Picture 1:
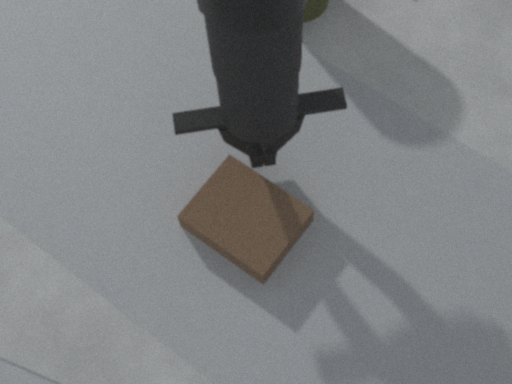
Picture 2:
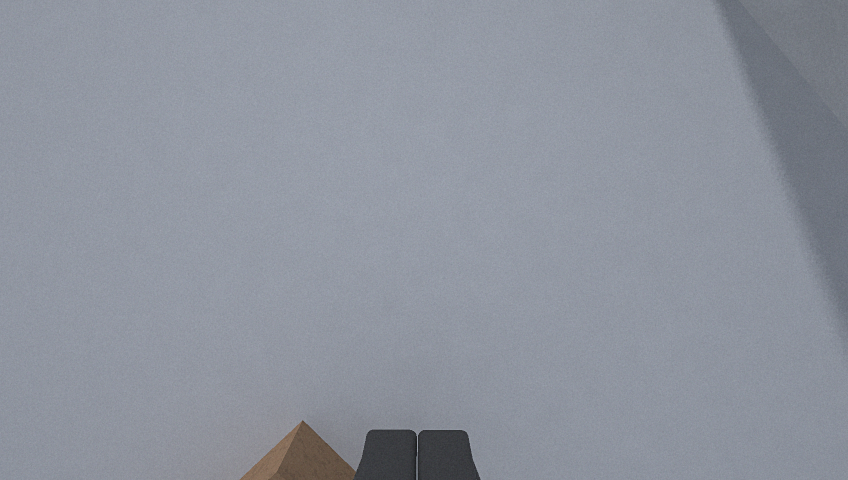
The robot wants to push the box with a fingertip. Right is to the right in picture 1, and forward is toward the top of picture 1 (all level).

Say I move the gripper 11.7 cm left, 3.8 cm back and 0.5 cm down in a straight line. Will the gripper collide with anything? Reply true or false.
true
